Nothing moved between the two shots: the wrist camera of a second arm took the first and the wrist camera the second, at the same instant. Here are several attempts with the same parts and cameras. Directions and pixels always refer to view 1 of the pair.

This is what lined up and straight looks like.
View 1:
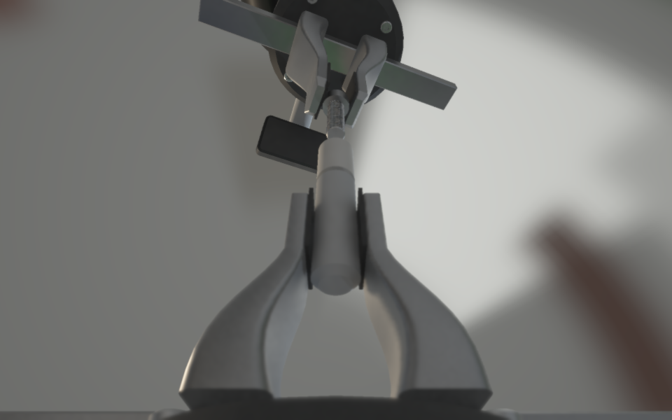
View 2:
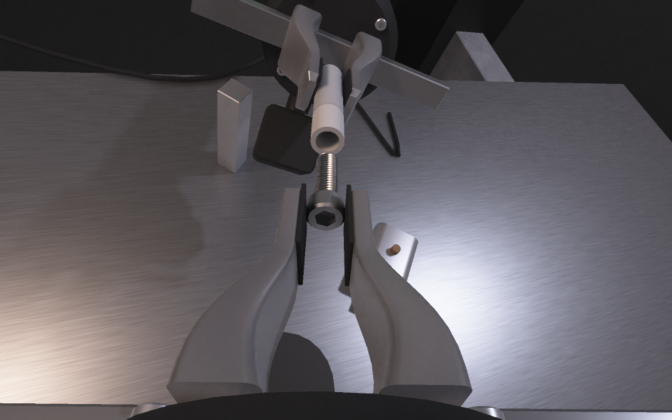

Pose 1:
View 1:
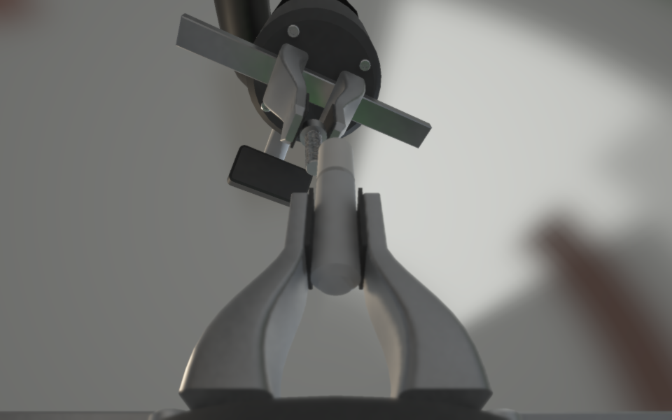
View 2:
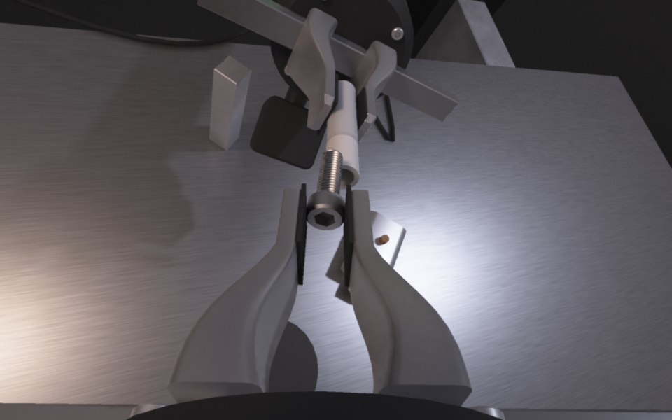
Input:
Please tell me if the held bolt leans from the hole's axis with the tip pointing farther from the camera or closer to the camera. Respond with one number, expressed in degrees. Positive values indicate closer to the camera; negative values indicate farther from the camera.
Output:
+1
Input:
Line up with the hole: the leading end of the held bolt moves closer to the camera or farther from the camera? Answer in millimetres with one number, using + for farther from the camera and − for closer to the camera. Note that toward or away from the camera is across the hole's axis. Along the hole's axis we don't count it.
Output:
-6.5
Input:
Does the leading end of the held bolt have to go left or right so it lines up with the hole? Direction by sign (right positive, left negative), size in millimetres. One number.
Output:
+6.0
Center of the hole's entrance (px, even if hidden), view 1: [335, 152]

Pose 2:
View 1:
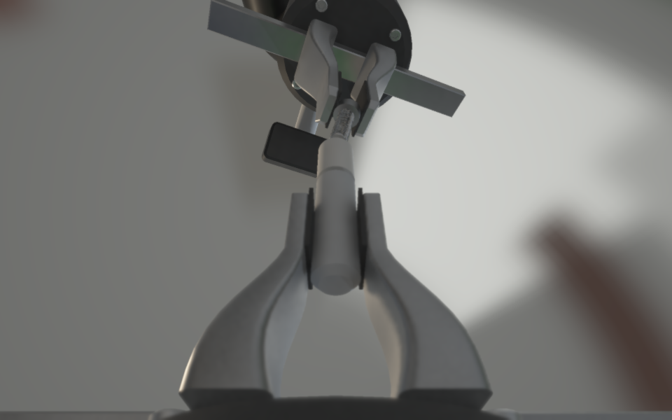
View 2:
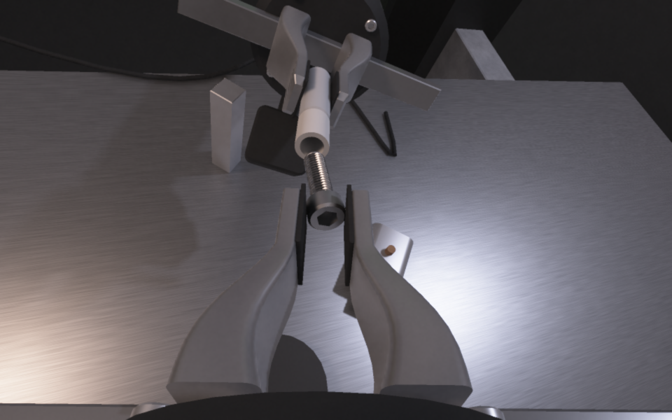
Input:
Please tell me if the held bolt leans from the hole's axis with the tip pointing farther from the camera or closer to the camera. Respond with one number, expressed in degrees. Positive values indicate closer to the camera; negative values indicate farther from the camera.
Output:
+3
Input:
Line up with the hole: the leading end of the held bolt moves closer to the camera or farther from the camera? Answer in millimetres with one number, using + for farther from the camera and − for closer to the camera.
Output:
-1.1
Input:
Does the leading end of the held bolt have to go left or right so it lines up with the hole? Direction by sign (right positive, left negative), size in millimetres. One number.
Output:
-0.6
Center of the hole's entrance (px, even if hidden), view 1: [335, 152]

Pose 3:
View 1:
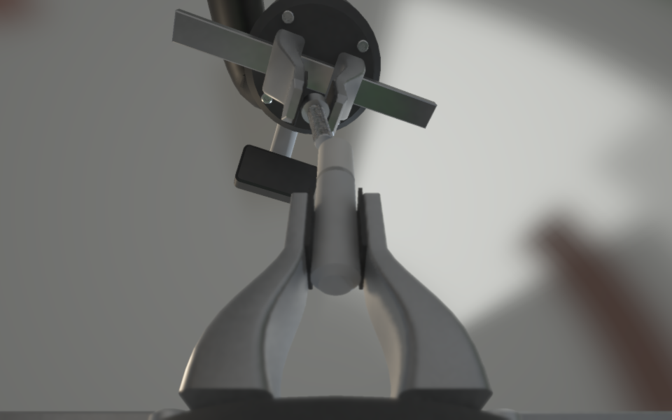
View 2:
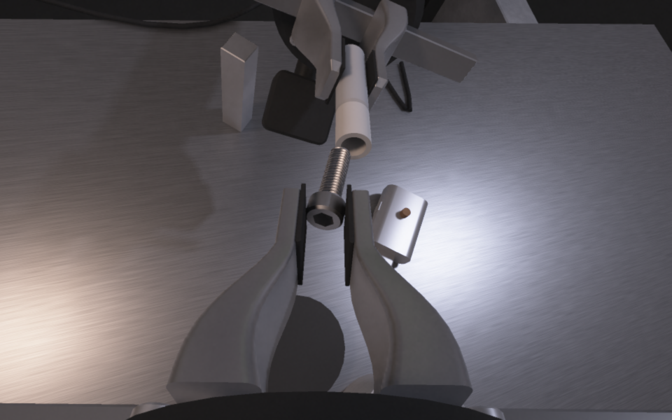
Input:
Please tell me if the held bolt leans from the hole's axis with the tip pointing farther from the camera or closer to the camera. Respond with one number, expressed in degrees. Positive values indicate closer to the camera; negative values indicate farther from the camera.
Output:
-1
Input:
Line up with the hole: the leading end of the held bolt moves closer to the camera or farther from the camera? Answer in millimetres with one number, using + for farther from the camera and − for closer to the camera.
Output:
+1.2
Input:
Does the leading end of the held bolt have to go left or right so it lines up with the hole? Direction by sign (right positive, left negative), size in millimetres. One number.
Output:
+3.5
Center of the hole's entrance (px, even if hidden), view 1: [335, 152]

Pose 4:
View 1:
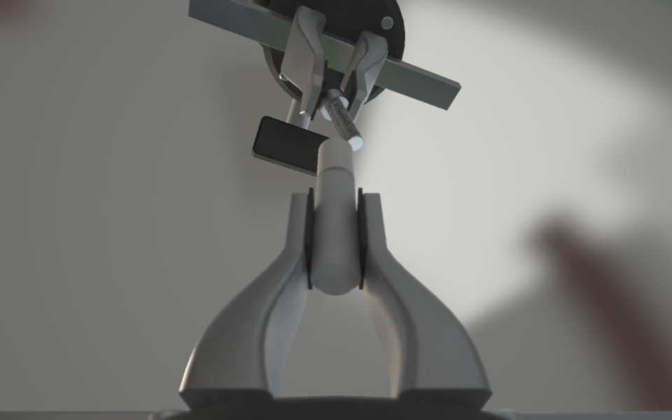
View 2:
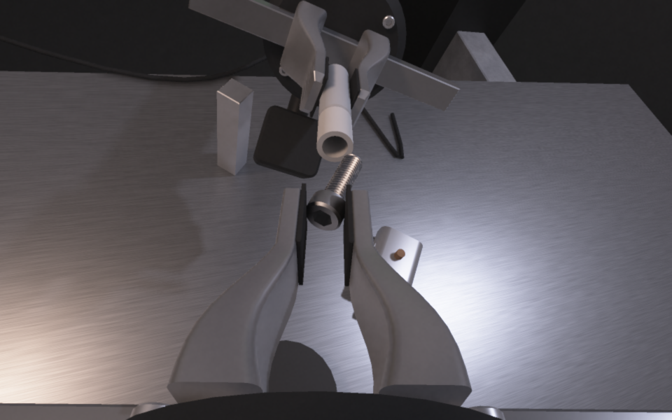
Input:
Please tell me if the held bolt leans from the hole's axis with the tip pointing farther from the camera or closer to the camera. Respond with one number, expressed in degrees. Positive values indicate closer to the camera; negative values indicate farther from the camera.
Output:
-10
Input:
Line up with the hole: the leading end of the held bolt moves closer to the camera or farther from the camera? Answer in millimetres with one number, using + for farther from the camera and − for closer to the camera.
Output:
+0.7
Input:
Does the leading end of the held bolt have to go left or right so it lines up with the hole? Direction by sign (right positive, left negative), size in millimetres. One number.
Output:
-5.7
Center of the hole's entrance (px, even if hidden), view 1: [335, 152]
